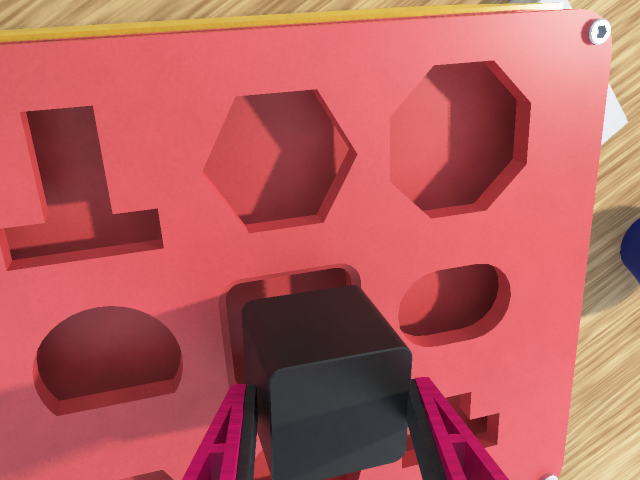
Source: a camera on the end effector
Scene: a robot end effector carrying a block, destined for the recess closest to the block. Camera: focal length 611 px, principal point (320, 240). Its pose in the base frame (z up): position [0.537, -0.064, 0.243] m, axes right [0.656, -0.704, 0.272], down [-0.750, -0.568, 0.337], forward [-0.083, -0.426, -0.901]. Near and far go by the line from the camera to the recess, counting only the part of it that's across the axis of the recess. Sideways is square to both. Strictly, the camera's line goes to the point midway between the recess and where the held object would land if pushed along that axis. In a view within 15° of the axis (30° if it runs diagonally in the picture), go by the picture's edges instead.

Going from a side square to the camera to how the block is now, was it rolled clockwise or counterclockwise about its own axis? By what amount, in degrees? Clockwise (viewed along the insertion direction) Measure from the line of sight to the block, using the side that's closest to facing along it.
clockwise, 22 degrees
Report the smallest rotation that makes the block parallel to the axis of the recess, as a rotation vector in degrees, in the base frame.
[-3, 1, 0]
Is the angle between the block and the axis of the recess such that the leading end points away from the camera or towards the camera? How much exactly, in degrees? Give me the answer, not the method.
towards, 3 degrees
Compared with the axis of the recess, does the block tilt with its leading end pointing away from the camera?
no
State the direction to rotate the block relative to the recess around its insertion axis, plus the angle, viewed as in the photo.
counterclockwise, 2°
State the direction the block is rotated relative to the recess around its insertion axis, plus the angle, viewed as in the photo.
clockwise, 2°
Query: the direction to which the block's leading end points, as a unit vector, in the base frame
[0.02, 0.05, -1.00]
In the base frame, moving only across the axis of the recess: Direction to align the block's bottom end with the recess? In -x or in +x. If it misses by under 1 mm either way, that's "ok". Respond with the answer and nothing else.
ok
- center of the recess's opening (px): (294, 336)
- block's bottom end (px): (304, 345)
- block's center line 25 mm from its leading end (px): (336, 407)
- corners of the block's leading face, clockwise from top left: (240, 300), (363, 282), (360, 384), (246, 407)
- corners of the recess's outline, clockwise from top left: (224, 289), (353, 268), (356, 377), (238, 402)
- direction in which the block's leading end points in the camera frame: [-0.30, -0.38, 0.88]
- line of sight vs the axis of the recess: 32 degrees
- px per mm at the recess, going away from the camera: 3.3
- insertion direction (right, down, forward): [-0.27, -0.34, 0.90]
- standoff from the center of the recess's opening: 5 mm
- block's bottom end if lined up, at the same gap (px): (300, 346)
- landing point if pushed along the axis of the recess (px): (299, 335)
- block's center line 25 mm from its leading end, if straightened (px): (333, 403)
